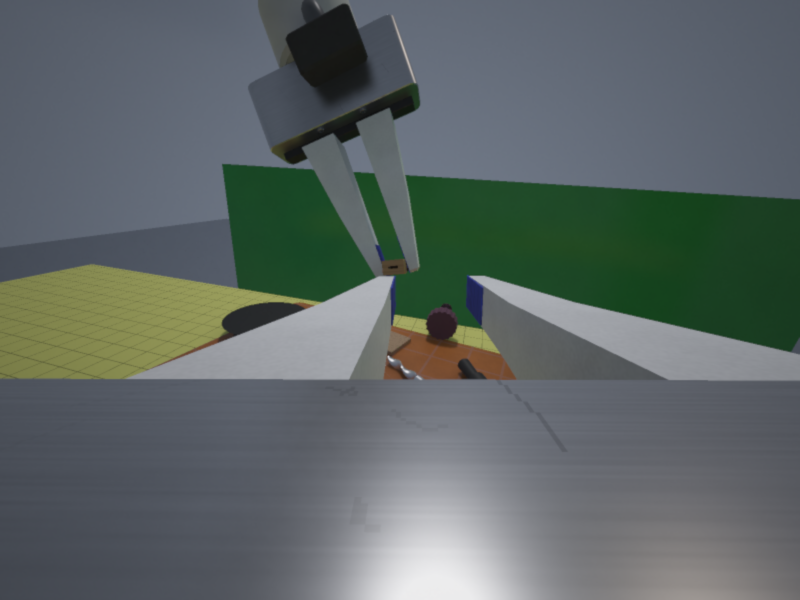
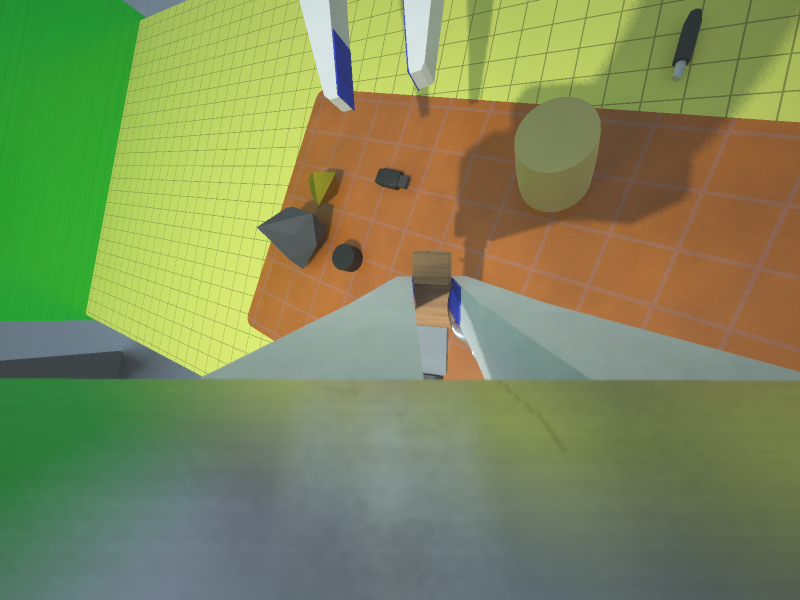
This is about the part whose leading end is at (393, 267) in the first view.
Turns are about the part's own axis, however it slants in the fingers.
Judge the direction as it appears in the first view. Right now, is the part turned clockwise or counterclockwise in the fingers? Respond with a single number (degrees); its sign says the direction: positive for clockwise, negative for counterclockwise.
14.6
